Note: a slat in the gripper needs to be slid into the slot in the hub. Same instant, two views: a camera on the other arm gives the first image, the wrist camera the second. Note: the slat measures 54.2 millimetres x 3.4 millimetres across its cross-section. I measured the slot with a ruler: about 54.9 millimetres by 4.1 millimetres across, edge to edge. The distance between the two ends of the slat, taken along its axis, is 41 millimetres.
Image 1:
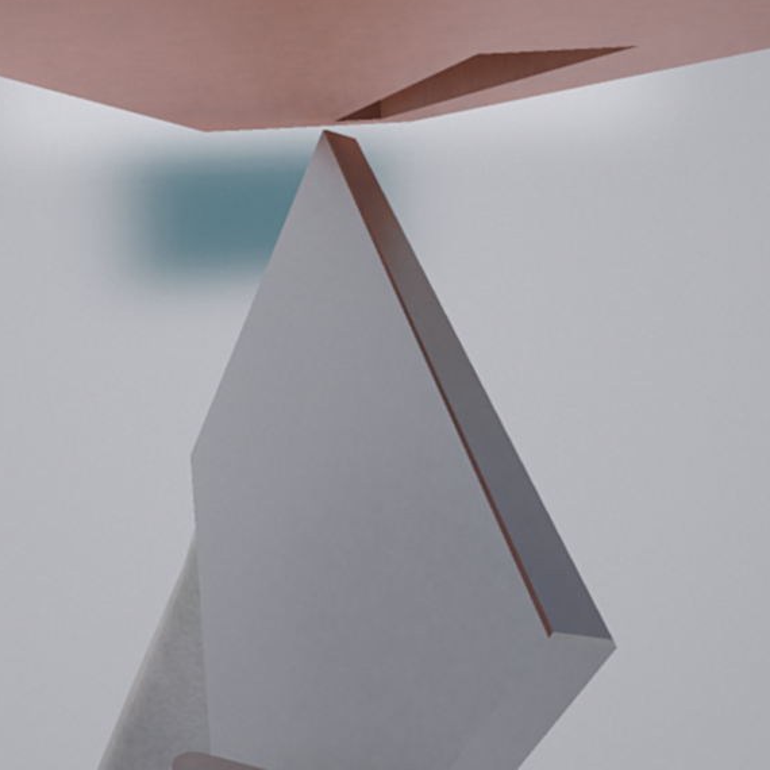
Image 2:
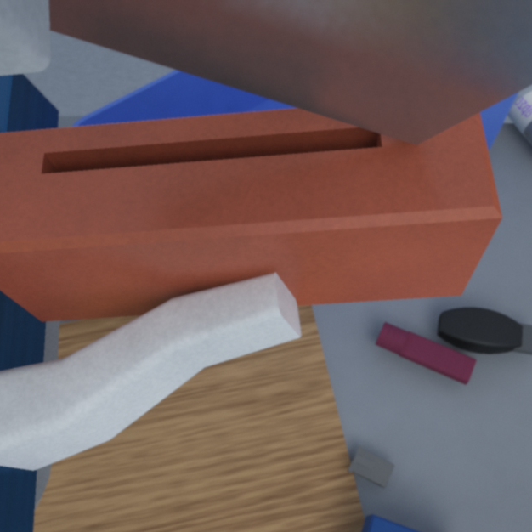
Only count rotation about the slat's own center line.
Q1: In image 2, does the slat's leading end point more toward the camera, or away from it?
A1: Away

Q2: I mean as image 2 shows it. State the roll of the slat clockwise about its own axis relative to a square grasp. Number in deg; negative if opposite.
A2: 15

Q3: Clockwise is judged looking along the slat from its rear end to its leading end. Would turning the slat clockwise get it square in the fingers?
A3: No

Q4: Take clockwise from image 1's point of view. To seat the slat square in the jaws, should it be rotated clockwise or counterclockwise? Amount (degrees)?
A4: Clockwise, 15°

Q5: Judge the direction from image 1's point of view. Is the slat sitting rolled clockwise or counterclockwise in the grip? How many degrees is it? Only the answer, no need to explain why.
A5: Counterclockwise, 15°
